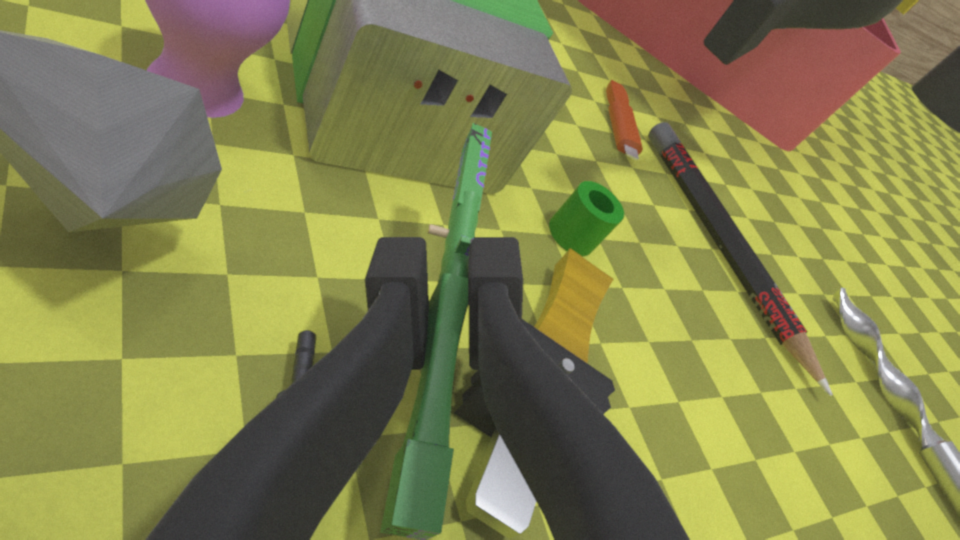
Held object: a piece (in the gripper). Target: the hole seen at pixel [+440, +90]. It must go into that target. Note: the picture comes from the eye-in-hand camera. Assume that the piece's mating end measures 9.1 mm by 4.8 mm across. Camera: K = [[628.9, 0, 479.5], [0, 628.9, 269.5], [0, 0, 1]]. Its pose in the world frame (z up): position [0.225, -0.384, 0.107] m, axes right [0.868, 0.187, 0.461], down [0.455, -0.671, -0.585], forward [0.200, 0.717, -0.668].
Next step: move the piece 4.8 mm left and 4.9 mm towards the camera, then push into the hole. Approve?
Not yet. Tilt the piece's rear end 21 degrees right, pivoting on its tip. Turn it 13 degrees clockwise, as seen from its rear end. Then make that move, and guide it straight in.
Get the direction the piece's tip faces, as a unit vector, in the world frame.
[-0.18, 0.96, 0.23]
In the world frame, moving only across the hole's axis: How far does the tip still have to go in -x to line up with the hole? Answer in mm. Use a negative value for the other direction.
6.1
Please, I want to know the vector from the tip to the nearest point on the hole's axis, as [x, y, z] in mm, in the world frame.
[-6.1, -3.2, 0.6]
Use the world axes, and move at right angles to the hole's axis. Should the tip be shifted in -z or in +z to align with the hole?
+z
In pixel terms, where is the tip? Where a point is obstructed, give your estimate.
[477, 137]
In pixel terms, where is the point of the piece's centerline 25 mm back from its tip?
[461, 229]
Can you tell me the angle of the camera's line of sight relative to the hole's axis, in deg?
41
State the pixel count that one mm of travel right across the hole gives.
4.3
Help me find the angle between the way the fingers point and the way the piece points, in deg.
33
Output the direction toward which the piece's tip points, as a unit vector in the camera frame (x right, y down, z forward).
[0.13, -0.86, 0.50]
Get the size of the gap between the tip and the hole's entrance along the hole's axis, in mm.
13.4
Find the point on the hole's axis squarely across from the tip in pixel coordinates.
[452, 129]
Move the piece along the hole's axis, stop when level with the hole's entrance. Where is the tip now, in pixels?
[464, 99]
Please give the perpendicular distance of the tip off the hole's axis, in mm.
6.9
